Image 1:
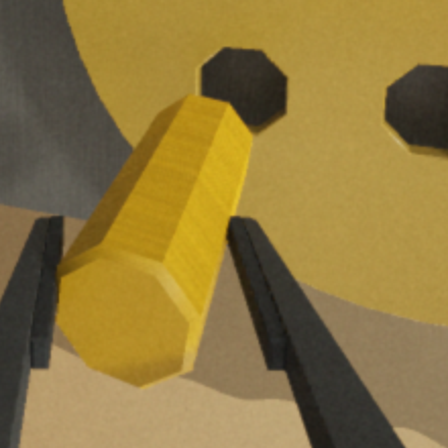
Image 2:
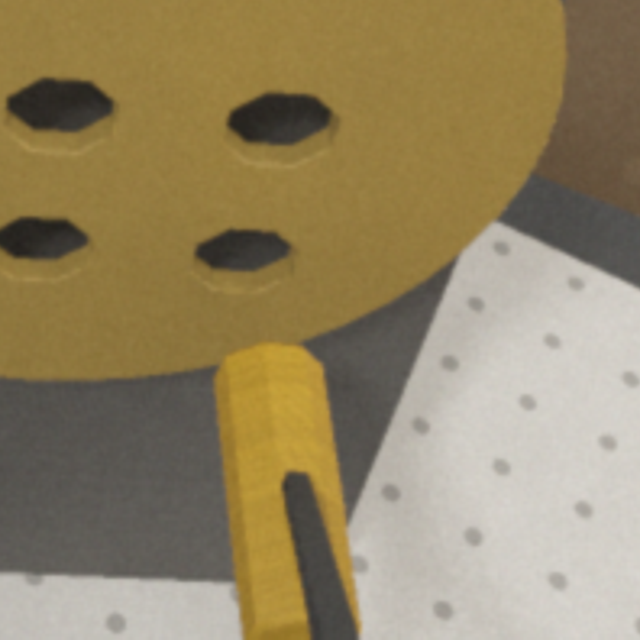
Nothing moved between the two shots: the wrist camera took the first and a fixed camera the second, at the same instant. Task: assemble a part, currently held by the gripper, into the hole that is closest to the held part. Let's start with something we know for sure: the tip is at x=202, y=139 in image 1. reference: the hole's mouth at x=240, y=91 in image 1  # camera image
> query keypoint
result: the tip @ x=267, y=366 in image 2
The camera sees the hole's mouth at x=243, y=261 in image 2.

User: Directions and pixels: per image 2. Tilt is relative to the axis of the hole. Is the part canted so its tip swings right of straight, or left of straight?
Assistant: Left
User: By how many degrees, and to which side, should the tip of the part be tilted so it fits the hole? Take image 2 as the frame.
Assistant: 2° to the right
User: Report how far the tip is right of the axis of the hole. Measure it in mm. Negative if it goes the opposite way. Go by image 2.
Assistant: 2.7
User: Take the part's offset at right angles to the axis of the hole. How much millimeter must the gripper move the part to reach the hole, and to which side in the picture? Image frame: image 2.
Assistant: 2.7 mm to the left
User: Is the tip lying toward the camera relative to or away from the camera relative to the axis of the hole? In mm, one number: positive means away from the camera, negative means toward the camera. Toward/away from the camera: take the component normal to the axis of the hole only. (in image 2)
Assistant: 6.2
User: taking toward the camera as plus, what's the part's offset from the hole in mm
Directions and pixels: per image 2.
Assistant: -6.2 mm
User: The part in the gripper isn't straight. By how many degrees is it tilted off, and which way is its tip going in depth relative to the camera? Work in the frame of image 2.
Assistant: 2°, tip toward the camera
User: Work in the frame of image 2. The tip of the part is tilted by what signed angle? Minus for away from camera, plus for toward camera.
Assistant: +2°
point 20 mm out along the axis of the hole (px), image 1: x=229, y=122
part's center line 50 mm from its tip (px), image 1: x=134, y=290
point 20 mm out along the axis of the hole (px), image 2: x=251, y=343
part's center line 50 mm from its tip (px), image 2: x=298, y=607
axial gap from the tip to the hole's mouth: 21.6 mm
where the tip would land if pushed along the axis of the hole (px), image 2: x=258, y=277
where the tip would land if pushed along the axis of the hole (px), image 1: x=217, y=104
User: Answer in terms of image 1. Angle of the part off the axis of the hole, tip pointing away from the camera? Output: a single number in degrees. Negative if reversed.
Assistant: -2
